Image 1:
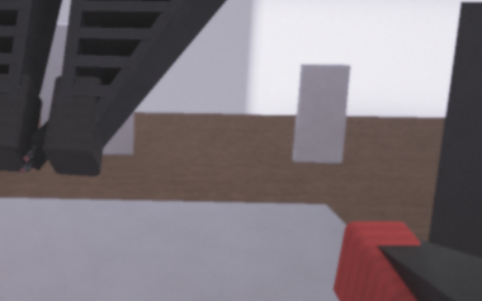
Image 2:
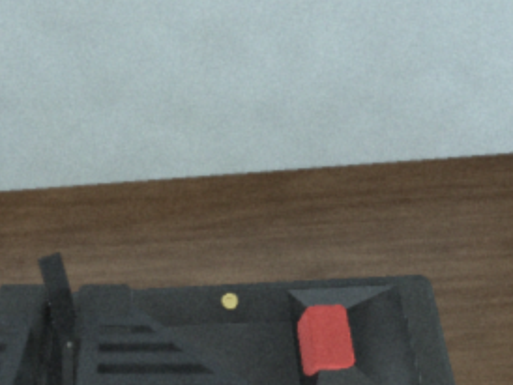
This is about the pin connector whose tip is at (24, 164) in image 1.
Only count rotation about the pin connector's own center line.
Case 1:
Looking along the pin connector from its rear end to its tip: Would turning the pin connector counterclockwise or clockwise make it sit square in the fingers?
Clockwise
